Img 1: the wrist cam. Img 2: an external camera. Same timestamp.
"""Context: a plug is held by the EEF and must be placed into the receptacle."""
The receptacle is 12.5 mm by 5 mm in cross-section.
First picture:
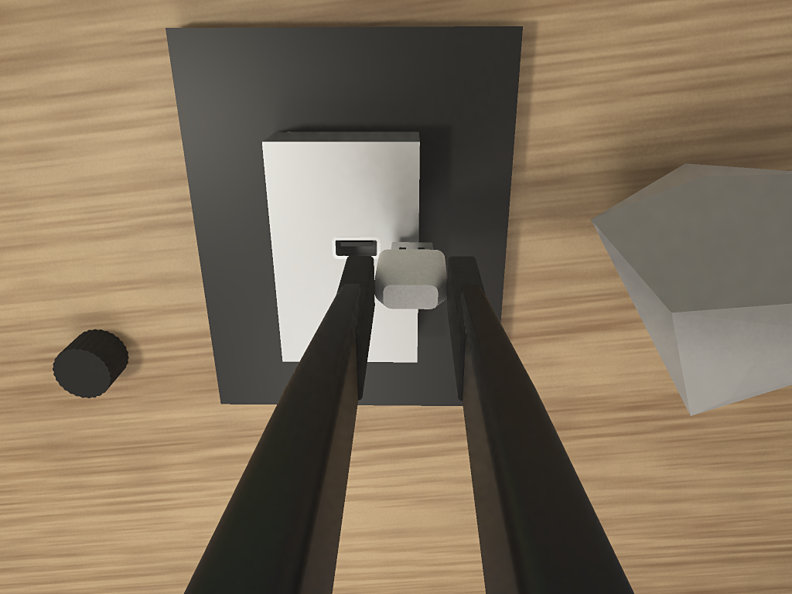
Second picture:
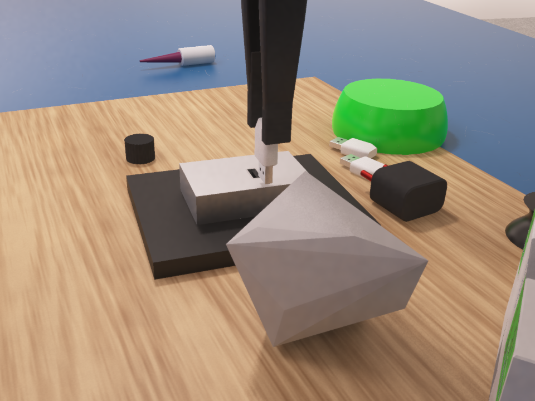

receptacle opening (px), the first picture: (356, 248)
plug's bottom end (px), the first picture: (412, 249)
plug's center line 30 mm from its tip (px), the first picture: (410, 289)
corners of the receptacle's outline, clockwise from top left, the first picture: (335, 240), (376, 240), (377, 255), (335, 255)
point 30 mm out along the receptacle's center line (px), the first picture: (346, 286)
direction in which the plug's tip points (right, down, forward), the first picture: [0.04, -0.41, 0.91]
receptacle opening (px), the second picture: (254, 173)
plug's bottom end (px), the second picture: (265, 179)
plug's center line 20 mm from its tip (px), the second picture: (266, 146)
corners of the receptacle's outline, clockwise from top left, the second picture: (246, 169), (254, 168), (261, 177), (253, 178)
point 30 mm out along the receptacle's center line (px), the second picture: (255, 125)
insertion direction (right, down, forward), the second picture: [-0.03, 0.88, 0.48]
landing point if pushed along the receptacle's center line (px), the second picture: (265, 185)
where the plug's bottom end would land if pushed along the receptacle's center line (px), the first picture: (412, 245)
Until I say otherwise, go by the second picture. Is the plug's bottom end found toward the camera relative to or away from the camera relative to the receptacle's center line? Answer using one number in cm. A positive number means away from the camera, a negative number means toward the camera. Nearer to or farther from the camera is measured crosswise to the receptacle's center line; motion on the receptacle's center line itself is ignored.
-1.6
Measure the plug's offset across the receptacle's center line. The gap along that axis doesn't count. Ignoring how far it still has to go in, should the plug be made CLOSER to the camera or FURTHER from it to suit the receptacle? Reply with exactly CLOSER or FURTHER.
FURTHER
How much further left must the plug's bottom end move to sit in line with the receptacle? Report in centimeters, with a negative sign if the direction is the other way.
0.6
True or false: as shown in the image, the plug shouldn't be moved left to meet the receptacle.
False
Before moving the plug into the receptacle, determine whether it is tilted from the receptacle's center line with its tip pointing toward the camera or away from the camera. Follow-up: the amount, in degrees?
toward, 1°
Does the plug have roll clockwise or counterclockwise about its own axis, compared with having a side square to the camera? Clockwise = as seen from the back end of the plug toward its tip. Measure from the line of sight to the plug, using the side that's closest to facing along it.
counterclockwise
